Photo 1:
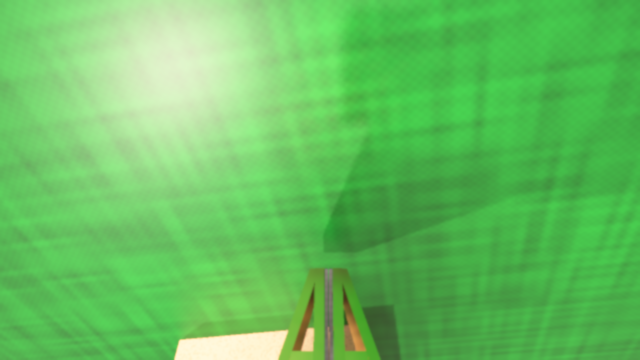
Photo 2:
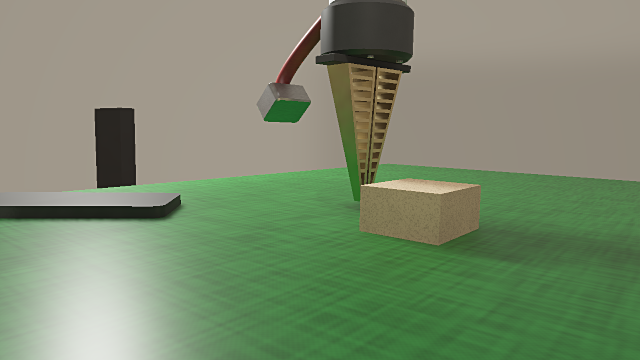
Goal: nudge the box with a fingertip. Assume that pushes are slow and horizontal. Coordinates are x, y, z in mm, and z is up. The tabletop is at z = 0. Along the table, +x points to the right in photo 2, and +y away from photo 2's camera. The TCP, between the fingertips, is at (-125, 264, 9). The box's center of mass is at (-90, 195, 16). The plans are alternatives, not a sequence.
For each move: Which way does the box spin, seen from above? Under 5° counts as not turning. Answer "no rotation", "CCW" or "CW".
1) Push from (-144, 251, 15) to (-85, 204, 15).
CW
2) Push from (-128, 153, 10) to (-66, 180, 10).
CCW
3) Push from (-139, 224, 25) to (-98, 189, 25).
CCW
